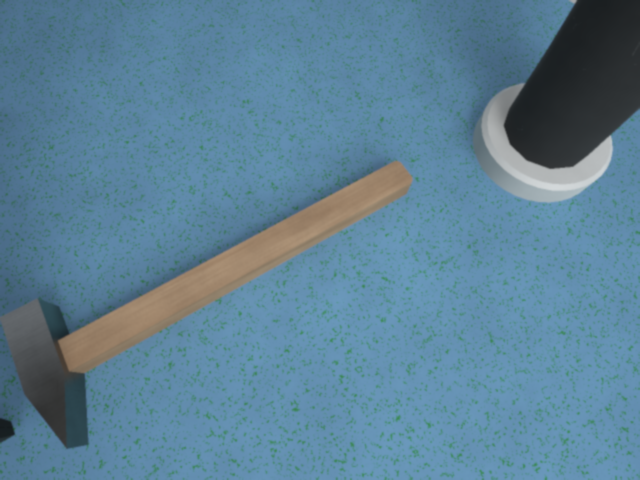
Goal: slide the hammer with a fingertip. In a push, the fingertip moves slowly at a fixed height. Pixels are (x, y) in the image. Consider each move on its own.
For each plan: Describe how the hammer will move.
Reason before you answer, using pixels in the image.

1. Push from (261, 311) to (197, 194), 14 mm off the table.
Center of mass: (83, 344)
Looking along the push, its line passes 98 mm right of the center of mass.
Pushing on the right turns it counterclockwise.
Answer: It slides, and turns counterclockwise by about 35° (seen from above).

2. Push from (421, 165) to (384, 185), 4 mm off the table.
Center of mass: (83, 344)
The line of the push goes through the center of mass.
That leaves almost no lever to turn it.
Answer: It slides along with almost no turn.
